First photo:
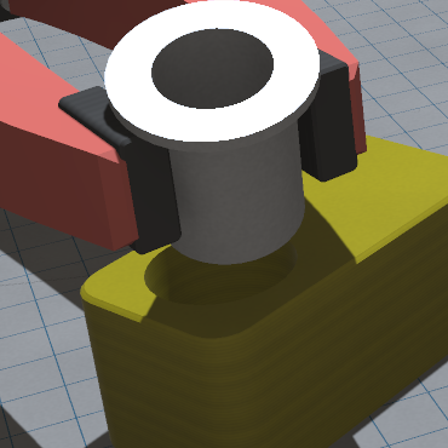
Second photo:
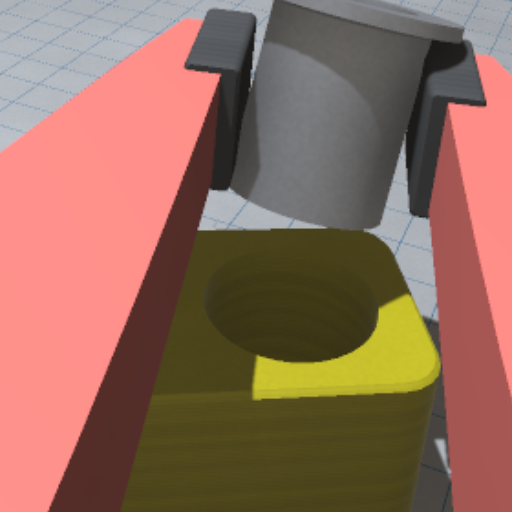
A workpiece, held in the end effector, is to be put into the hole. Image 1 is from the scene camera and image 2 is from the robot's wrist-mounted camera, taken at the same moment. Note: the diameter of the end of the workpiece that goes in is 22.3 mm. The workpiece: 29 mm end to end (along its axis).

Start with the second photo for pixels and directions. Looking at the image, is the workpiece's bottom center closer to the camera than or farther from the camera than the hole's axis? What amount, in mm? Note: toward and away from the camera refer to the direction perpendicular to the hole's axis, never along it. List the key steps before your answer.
The second photo: bottom at [303, 199], hole at [291, 301]
The first photo: bottom at [232, 209], hole at [221, 265]
Let g be the gap along the axis, d the offset away from the second photo's camera, and s the offset to the right in the second photo
s ≈ -0.1 mm
In the second photo it looks 13.9 mm out along the axis: 0.79 g + 0.61 d = 13.9
In the first photo it looks 8.0 mm out along the axis: 0.88 g - 0.43 d - 0.2 s = 8.0
Solving: g = 12.4 mm, d = 6.8 mm
Answer: 6.8 mm farther
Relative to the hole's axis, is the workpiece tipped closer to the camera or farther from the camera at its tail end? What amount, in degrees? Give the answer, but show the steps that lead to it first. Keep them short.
If it were straight, the workpiece would be seen about 58° from end-on
It's seen about 76° from end-on
Its tail end leans 76 - 58 = 18° farther from the camera, so its bottom points closer to the camera
Answer: 18 degrees farther
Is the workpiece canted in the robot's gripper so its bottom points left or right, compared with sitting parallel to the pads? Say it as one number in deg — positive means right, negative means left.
-8
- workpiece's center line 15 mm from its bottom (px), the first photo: [222, 139]
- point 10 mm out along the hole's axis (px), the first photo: [211, 209]
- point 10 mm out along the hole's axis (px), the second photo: [298, 241]
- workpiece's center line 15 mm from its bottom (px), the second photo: [331, 97]
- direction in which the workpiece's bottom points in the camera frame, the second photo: [-0.25, 0.96, 0.10]
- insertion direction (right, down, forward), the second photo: [-0.10, 0.91, 0.40]
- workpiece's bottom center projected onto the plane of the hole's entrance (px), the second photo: [294, 272]
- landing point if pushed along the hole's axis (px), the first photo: [243, 280]
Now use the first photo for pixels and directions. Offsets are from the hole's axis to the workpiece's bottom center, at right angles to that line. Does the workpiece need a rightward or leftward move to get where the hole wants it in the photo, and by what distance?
Leftward, 3.0 mm
